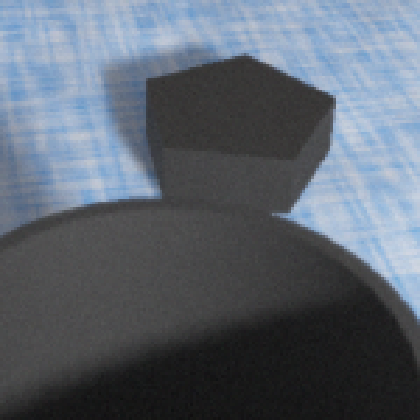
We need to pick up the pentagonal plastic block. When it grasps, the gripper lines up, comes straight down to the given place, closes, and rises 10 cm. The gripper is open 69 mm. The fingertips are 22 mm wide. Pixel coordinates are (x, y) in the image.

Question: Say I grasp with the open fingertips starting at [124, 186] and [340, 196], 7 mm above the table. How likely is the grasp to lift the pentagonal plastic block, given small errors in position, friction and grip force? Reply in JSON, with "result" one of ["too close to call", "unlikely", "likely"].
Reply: {"result": "likely"}
